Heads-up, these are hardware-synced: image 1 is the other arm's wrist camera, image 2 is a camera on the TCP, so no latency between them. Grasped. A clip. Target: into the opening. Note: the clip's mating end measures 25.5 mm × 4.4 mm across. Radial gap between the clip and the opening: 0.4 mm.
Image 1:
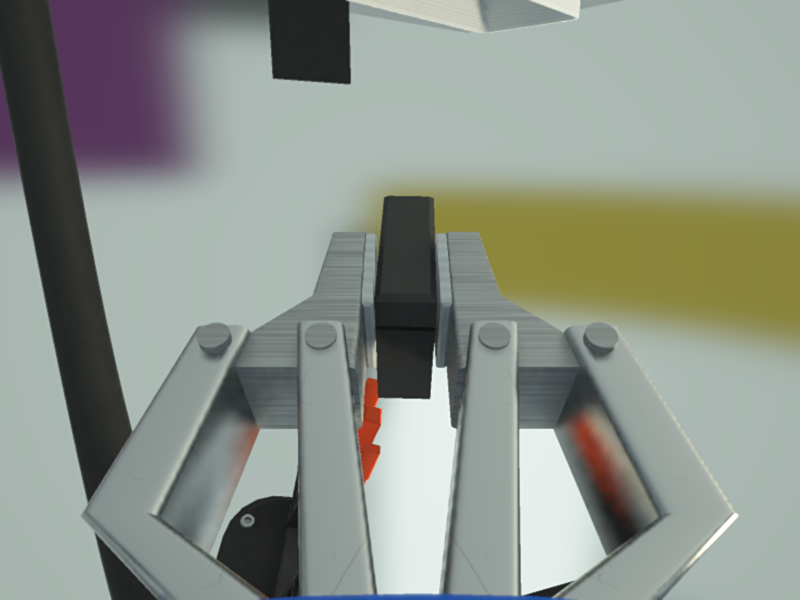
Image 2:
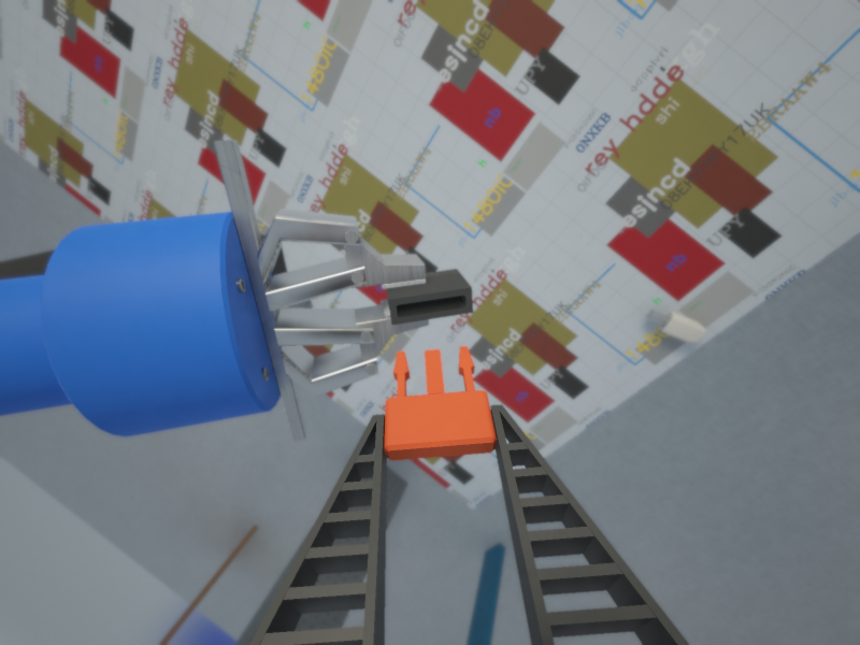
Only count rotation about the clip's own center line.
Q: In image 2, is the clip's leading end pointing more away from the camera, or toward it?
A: Away
